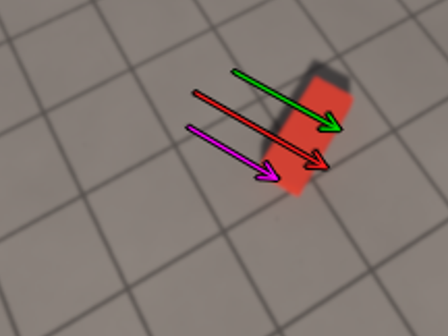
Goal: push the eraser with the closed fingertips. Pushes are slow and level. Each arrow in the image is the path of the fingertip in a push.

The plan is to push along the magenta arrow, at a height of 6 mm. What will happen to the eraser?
It slides, and turns counterclockwise by about 25° (seen from above).
